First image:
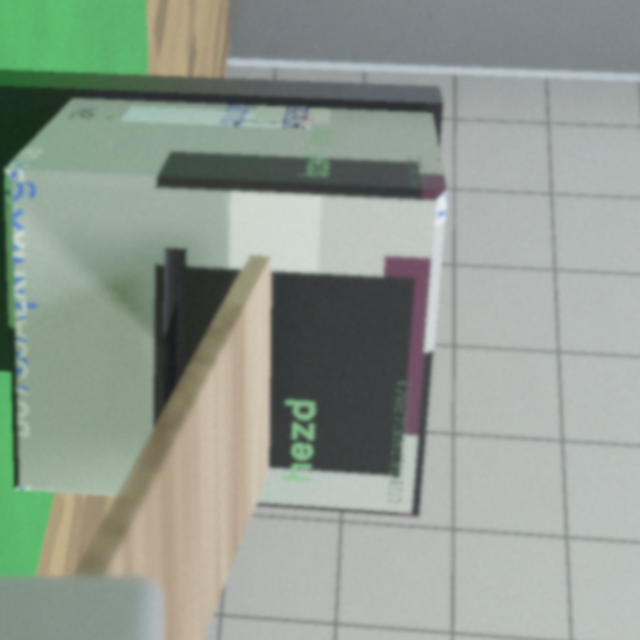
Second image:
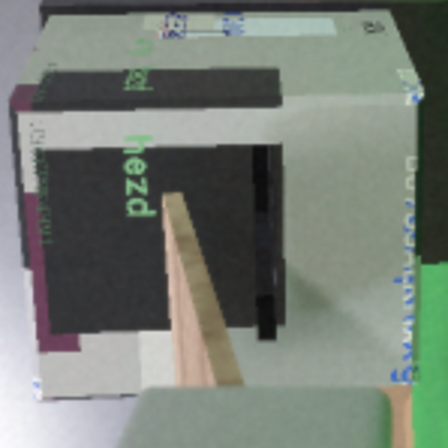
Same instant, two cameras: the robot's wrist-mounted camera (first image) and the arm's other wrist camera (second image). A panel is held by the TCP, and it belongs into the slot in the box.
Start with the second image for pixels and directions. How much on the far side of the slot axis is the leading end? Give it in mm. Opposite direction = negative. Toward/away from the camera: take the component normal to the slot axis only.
+3.2
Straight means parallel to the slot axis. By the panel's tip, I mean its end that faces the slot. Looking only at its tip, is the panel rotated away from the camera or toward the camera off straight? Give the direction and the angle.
Away from the camera, 5°
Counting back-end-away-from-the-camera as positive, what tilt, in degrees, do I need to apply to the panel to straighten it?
5 degrees
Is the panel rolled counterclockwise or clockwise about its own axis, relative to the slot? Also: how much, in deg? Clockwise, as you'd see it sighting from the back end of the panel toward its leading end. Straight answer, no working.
Counterclockwise, 1 degree
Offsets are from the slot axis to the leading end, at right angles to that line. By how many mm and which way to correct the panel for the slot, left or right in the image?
10.0 mm right
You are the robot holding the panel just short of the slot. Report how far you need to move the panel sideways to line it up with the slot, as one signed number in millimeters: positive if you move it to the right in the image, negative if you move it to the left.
+10.0 mm
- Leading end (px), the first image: [259, 366]
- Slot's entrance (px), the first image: [174, 357]
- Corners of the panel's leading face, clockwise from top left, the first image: [250, 253], [271, 255], [268, 471], [249, 468]
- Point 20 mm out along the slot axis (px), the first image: [149, 429]
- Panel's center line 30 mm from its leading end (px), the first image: [192, 514]
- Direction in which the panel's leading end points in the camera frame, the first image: [0.24, -0.42, 0.87]
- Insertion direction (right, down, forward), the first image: [0.12, -0.35, 0.93]
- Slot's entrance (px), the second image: [265, 245]
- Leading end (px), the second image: [178, 298]
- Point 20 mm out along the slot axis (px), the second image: [269, 320]
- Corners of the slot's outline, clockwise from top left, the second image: [252, 144], [273, 144], [277, 340], [257, 341]
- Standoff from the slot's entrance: 8.1 mm
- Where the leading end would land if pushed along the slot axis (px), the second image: [180, 269]
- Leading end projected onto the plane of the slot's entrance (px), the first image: [265, 339]
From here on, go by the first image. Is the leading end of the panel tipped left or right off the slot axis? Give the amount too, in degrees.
Right, 6 degrees
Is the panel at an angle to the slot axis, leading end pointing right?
Yes
